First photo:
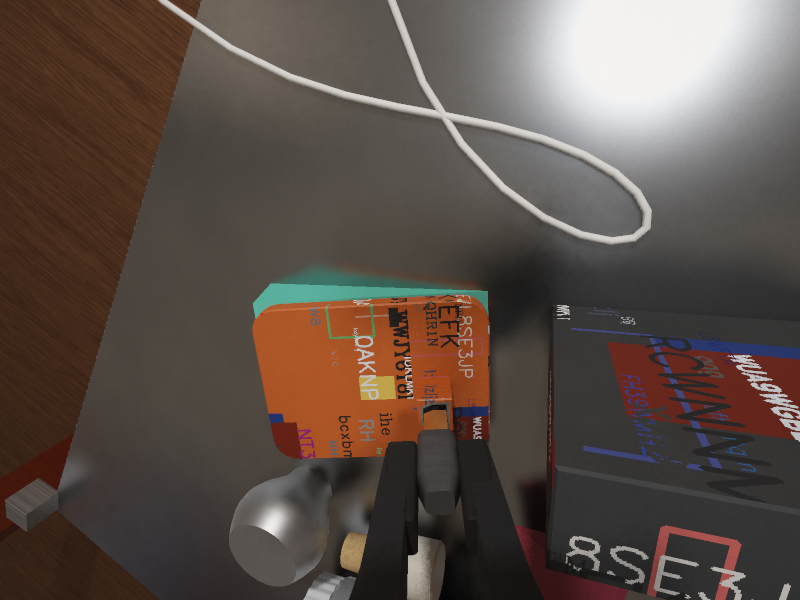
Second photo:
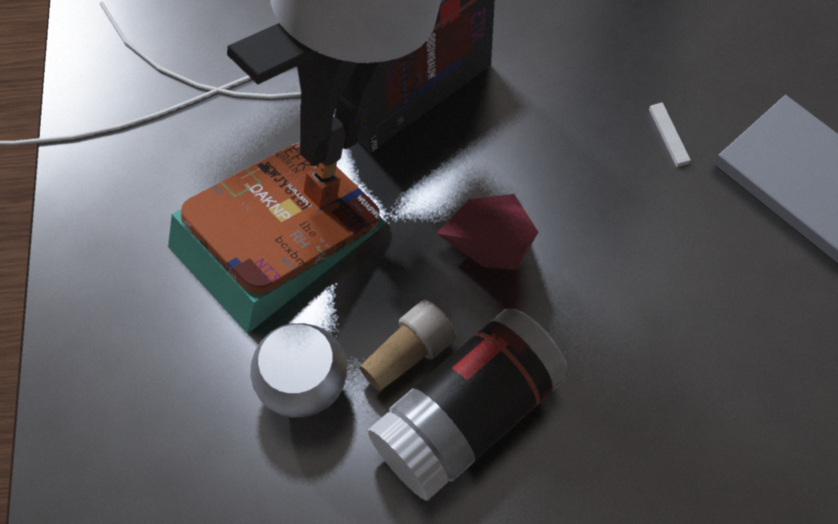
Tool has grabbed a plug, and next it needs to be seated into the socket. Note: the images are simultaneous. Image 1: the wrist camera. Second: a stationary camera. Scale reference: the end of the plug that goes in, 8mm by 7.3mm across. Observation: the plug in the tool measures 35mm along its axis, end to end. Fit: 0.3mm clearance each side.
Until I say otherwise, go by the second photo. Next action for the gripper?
It's lined up and straight, so slide it straight in.
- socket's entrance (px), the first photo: (435, 415)
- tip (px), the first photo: (435, 420)
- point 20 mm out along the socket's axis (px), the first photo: (437, 456)
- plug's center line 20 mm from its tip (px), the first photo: (437, 462)
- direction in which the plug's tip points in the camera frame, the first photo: [0.05, -0.32, 0.95]
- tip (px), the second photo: (324, 172)
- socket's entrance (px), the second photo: (323, 175)
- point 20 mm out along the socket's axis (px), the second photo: (328, 148)
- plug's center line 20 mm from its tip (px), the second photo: (329, 144)
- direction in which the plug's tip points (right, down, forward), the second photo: [-0.19, 0.60, 0.78]
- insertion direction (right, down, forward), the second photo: [-0.19, 0.60, 0.78]
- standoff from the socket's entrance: 0.2 cm
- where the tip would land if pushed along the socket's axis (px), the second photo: (323, 175)
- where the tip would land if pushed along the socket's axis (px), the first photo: (435, 415)
